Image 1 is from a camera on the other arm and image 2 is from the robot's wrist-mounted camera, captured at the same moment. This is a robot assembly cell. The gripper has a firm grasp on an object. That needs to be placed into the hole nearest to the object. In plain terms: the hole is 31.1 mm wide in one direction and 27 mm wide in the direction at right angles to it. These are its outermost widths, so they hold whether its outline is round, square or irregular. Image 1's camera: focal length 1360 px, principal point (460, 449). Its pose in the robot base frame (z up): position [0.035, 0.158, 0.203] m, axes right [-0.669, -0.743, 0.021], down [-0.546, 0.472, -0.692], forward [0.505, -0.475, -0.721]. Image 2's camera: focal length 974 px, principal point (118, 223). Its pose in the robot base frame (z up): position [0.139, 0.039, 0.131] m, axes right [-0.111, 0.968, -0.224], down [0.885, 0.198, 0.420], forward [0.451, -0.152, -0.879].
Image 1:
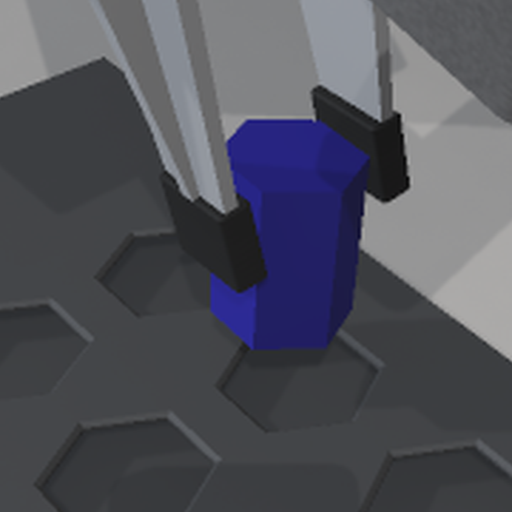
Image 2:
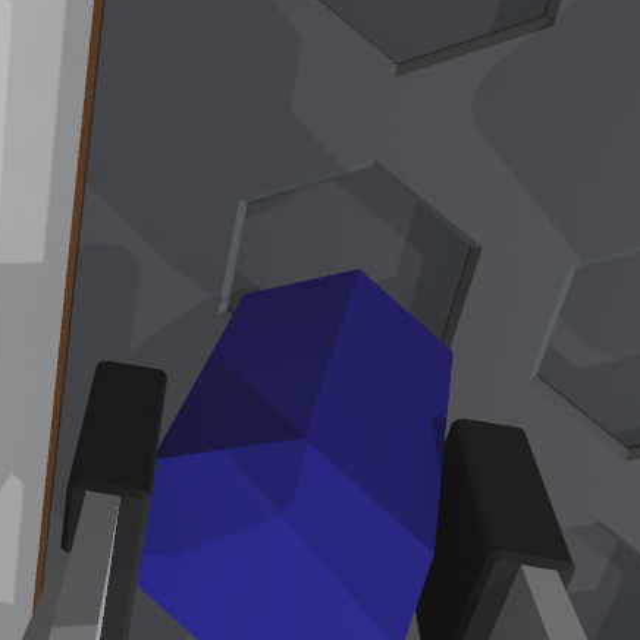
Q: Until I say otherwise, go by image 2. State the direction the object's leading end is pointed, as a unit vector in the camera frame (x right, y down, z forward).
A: [0.34, -0.35, 0.87]
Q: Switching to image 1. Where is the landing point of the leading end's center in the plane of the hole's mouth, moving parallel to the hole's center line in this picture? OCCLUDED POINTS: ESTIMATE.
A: (287, 363)
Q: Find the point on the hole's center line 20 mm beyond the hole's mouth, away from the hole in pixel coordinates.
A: (293, 295)
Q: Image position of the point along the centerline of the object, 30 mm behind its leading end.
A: (292, 172)
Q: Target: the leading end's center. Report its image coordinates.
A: (282, 309)
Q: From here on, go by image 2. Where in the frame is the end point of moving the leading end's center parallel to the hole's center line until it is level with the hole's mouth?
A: (336, 312)
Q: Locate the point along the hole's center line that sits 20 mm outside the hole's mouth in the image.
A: (339, 372)
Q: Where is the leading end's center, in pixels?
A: (332, 373)
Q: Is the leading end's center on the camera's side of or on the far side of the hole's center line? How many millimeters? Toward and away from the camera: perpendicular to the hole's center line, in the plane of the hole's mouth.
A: far side, 4.3 mm
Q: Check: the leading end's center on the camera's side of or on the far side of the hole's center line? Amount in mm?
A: far side, 4.3 mm
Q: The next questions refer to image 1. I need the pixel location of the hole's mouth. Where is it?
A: (300, 375)
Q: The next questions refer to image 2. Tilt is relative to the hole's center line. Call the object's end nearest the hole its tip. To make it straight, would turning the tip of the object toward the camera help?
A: Yes
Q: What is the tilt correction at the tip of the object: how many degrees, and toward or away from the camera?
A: 4° toward the camera
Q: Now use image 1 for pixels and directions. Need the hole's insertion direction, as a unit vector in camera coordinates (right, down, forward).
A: [-0.02, 0.69, 0.72]
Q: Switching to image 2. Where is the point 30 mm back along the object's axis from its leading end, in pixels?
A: (279, 541)
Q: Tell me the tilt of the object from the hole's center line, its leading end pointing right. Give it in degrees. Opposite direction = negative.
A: 7
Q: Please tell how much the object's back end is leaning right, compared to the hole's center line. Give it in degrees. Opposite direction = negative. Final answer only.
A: -7
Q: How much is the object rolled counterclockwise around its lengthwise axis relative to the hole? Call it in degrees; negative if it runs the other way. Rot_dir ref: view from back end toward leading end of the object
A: 0
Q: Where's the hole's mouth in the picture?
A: (343, 282)
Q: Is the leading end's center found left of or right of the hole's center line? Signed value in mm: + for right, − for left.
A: -0.7
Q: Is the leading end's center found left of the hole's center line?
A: yes
